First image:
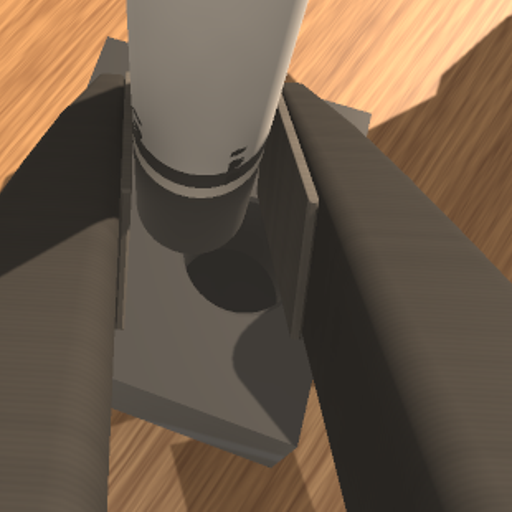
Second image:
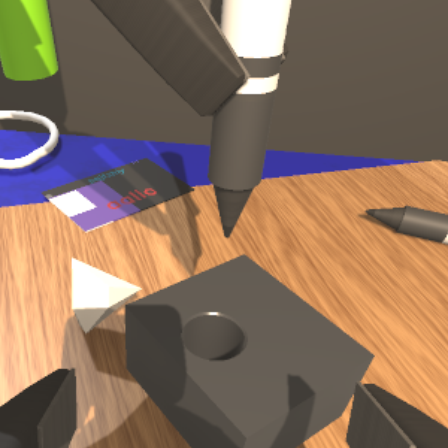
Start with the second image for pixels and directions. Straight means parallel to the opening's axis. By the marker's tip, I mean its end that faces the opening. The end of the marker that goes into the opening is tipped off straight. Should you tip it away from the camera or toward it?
away
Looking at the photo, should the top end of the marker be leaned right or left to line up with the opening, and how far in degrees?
Right, 2°
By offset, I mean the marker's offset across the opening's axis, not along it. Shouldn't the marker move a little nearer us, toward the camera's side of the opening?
Yes
